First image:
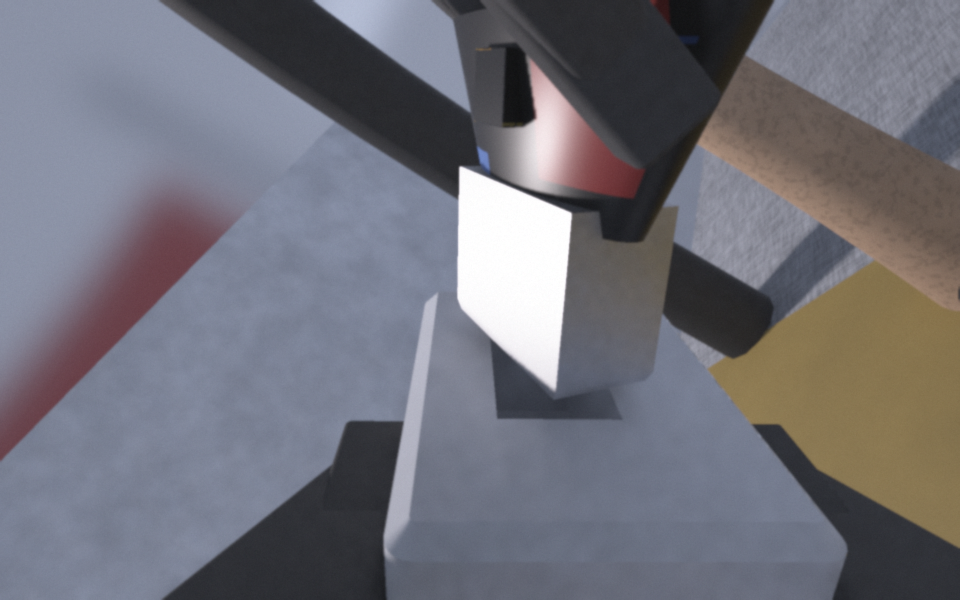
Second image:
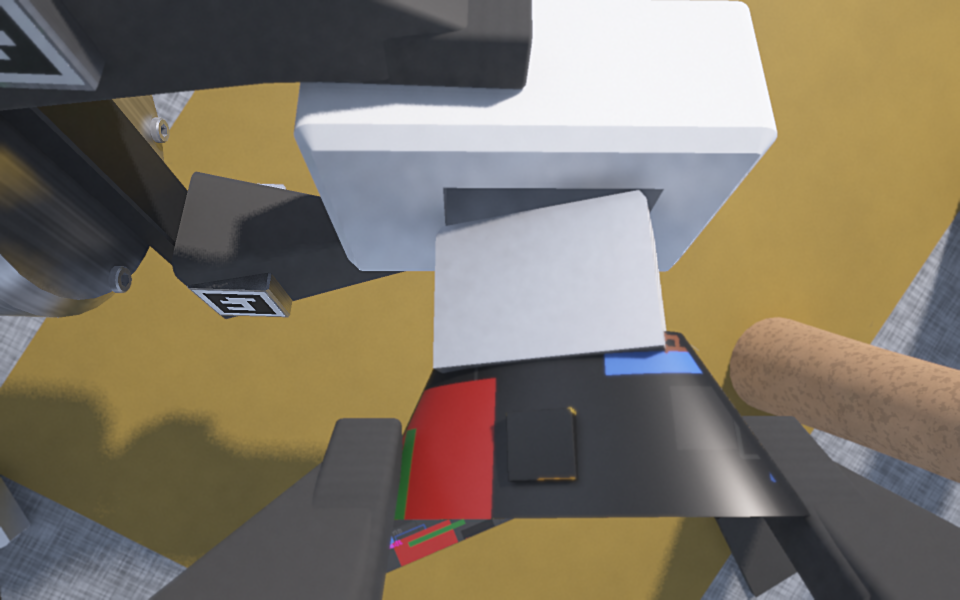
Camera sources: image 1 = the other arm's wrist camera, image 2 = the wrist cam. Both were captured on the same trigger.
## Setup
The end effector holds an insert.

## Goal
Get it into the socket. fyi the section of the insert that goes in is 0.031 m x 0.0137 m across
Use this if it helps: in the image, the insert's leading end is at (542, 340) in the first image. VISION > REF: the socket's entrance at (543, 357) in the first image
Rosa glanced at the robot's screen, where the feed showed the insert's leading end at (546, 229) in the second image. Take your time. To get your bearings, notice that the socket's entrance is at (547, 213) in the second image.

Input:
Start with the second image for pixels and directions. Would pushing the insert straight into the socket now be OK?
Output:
Not yet. Roll the insert 22 degrees clockwise, as seen from its back end. Then slide it straight in.
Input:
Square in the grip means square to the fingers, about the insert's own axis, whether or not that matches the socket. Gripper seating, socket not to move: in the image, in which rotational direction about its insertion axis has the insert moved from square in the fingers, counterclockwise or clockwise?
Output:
Counterclockwise
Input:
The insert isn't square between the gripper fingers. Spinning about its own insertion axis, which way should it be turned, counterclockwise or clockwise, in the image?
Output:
clockwise
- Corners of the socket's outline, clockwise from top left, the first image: (487, 313), (575, 314), (622, 419), (497, 418)
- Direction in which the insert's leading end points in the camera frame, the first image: [-0.03, 0.93, 0.37]
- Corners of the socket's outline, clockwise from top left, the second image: (442, 187), (664, 188), (636, 236), (446, 235)
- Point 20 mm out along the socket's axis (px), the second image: (554, 335)
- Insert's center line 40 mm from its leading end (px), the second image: (560, 502)
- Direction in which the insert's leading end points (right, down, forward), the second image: [-0.01, -0.94, 0.35]
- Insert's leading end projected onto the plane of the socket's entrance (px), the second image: (545, 212)
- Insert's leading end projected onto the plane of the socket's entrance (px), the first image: (541, 358)
